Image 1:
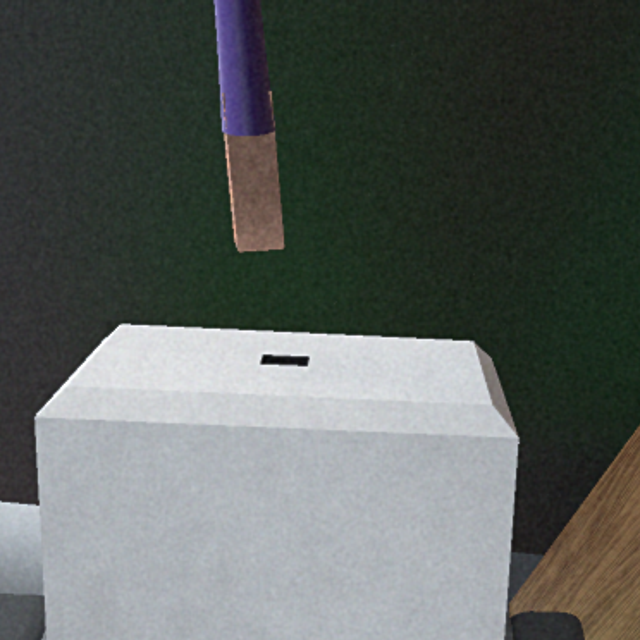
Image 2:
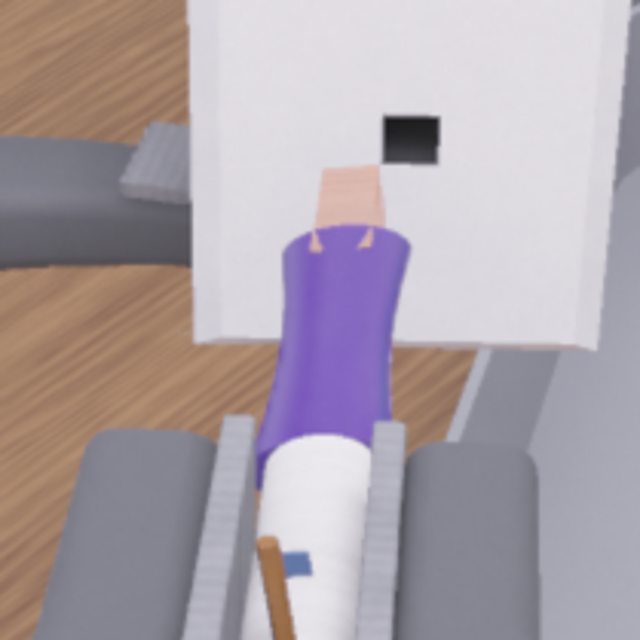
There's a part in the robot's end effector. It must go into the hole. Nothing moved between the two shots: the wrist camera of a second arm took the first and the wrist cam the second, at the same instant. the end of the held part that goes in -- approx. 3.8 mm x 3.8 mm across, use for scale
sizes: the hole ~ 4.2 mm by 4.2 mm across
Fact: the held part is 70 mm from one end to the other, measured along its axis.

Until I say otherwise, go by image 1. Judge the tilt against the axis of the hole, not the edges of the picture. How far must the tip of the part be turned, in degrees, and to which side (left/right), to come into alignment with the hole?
5 degrees, left
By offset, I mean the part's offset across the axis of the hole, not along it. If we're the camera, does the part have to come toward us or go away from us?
away from us
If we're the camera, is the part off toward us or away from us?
toward us
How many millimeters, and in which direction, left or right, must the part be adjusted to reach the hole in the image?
2.2 mm, right
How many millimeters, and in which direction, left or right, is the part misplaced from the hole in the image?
2.2 mm, left
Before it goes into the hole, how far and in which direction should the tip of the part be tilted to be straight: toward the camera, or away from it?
3° toward the camera
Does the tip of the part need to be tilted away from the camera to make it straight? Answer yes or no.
no
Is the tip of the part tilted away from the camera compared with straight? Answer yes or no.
yes
